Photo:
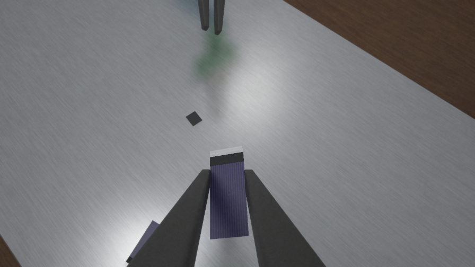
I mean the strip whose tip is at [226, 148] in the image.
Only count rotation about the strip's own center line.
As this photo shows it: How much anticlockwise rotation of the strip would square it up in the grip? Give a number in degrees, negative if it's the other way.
-18
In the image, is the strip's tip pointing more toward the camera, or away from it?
Away
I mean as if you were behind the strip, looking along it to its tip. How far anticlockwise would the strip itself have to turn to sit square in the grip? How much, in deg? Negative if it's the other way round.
-18
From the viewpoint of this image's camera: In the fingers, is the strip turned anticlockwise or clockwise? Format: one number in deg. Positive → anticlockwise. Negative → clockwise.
+18
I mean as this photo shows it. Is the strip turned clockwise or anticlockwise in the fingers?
Anticlockwise
